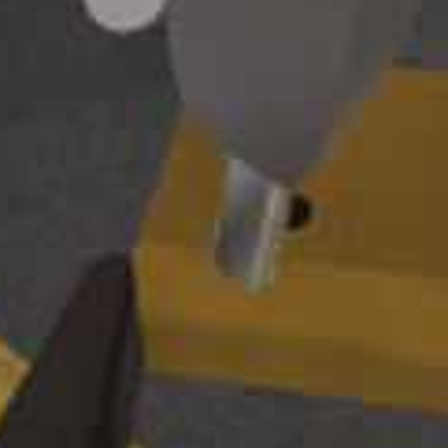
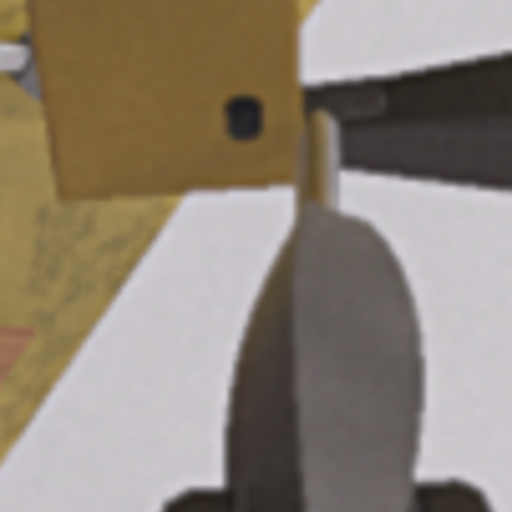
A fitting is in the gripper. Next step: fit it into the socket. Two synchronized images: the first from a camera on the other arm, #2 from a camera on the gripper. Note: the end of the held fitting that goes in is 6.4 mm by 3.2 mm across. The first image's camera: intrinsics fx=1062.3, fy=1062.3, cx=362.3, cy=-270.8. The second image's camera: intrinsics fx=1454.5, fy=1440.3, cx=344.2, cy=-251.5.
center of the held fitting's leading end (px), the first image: (241, 274)
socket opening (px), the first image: (275, 208)
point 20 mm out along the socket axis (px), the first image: (270, 56)
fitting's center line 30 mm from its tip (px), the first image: (289, 23)
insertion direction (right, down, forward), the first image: [-0.02, 0.88, 0.47]
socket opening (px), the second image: (244, 118)
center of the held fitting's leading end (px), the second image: (315, 128)
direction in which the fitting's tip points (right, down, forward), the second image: [-0.03, -0.41, 0.91]
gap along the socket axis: 0.5 mm
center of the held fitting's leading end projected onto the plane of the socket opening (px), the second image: (315, 124)
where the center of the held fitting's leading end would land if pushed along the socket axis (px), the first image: (241, 277)
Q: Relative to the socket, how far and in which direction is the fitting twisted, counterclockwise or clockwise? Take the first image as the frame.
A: It's twisted 24° clockwise.
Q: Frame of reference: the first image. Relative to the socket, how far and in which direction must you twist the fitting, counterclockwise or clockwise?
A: Twist it 24° counterclockwise.
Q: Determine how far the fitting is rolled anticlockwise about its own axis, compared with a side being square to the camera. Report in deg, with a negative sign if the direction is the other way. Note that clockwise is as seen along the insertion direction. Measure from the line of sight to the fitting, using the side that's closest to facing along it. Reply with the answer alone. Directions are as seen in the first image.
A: -27
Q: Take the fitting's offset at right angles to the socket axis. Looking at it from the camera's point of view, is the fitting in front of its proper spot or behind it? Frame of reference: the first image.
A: front
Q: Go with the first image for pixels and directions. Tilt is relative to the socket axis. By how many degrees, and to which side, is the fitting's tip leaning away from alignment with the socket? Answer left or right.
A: 9 degrees, left
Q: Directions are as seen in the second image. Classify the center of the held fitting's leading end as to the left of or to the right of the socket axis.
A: right
